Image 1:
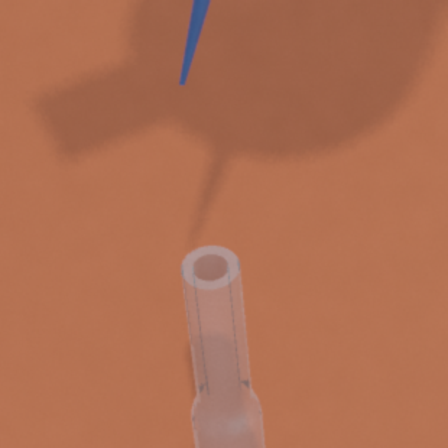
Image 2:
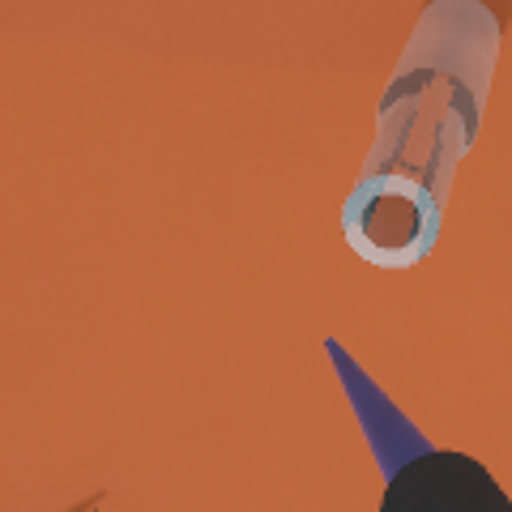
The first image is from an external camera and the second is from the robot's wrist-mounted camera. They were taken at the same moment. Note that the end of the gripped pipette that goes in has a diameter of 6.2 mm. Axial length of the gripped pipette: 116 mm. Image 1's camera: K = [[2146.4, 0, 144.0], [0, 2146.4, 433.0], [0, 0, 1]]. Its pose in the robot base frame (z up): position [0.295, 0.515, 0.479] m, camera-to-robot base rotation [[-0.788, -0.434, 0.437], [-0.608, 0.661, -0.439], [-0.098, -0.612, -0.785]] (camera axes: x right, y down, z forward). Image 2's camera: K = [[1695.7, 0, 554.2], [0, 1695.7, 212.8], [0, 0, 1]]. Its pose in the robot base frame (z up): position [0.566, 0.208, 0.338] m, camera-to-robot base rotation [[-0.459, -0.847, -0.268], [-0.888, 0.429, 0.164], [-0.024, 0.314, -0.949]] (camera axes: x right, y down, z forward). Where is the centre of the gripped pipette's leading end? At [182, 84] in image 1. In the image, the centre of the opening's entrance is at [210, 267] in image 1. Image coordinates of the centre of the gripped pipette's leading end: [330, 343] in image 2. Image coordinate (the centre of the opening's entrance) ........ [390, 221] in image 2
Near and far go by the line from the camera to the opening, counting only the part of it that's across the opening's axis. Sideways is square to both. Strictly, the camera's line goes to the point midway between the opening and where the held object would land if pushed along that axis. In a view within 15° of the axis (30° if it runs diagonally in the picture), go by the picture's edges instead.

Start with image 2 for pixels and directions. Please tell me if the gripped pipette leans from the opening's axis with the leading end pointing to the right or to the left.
left
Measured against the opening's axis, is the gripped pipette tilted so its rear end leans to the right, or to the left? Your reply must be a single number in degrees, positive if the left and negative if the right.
-17
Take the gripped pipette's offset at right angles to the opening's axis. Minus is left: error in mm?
-1.7 mm
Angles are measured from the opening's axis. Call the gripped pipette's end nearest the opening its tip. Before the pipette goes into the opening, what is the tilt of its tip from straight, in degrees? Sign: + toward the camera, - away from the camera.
-11°
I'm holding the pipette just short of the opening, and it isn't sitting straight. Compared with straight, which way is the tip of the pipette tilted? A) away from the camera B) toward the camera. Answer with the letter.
A
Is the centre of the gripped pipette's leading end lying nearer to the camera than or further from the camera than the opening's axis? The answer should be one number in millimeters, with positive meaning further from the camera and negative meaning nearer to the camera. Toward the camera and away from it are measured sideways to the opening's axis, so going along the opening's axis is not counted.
-3.7
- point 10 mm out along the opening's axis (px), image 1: [207, 237]
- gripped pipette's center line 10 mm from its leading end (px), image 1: [191, 42]
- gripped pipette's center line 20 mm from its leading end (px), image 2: [372, 406]
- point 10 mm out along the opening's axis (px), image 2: [382, 245]
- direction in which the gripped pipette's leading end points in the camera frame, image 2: [-0.32, -0.23, 0.92]
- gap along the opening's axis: 53.1 mm
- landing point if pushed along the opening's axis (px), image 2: [388, 193]
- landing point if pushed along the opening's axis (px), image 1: [201, 256]
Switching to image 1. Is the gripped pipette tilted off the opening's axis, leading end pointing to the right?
no
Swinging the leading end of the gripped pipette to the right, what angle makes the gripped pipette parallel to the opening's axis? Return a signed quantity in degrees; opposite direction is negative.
17
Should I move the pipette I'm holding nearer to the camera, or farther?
I should move it nearer.
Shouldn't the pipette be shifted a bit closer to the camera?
Yes
